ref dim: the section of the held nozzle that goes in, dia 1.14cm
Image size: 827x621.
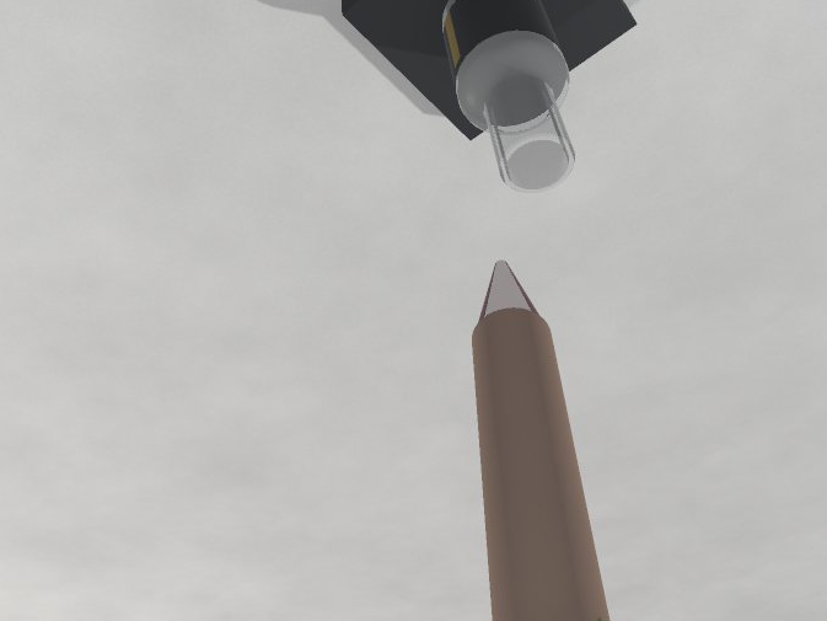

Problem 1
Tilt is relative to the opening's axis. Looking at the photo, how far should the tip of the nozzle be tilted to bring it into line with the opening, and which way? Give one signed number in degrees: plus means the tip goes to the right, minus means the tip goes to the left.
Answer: -2°
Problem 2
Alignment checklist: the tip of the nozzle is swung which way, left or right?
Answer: right
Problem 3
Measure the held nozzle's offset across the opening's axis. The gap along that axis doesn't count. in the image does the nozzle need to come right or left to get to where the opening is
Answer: right
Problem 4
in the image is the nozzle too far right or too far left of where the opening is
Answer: too far left
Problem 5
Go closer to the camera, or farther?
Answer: Closer.
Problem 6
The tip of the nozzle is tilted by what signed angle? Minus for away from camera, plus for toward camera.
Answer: -12°
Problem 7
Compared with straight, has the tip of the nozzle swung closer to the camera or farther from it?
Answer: farther
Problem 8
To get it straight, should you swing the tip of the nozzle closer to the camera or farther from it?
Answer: closer
